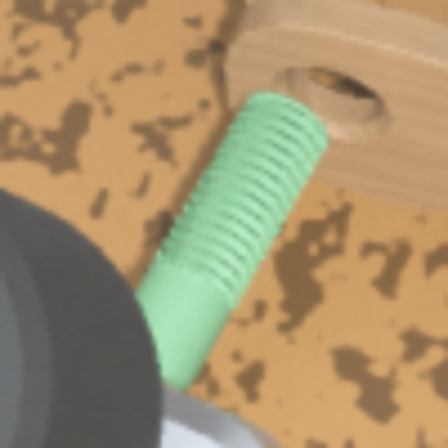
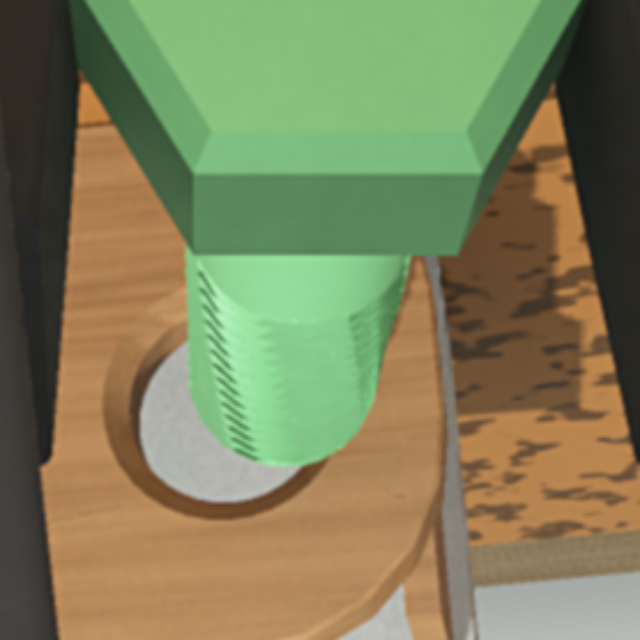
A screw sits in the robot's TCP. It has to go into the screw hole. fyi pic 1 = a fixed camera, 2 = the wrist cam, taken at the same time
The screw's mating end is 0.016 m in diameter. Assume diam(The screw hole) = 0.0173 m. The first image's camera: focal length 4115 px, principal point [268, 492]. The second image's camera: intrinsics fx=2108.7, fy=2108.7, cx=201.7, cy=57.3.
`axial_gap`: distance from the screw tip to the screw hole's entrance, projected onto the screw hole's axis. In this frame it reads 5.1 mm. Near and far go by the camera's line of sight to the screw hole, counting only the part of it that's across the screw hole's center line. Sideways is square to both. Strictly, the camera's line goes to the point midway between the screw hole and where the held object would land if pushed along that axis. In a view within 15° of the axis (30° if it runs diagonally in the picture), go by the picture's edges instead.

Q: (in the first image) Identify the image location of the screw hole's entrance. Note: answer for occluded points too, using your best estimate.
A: [330, 103]
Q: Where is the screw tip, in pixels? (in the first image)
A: [288, 119]
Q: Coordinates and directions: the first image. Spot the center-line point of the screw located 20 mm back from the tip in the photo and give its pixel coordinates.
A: [235, 213]
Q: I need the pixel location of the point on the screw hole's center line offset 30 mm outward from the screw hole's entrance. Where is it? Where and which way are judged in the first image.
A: [275, 252]
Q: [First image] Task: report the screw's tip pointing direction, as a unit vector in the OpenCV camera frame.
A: [0.45, -0.81, 0.39]
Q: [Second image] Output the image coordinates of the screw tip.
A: [282, 378]
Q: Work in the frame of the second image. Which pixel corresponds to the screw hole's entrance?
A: [223, 397]
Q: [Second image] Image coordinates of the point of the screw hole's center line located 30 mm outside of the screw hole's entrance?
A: [167, 283]
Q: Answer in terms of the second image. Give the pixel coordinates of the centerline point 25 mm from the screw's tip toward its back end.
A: [294, 275]
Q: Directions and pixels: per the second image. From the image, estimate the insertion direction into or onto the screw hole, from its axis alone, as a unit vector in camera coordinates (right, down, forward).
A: [0.15, 0.42, 0.89]
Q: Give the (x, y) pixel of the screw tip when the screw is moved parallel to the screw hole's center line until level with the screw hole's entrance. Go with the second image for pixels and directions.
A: [289, 395]
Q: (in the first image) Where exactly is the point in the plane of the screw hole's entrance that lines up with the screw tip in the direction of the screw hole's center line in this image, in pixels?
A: [298, 94]
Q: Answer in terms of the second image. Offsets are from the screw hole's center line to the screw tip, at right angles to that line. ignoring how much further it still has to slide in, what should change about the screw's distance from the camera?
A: make it farther
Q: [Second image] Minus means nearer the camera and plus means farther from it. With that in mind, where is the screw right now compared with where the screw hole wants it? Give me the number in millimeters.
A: -2.3 mm
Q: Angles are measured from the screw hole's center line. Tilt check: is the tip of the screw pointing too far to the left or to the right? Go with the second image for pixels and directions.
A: left
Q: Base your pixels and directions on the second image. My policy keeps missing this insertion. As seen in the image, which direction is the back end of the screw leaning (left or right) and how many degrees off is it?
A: Right, 8 degrees
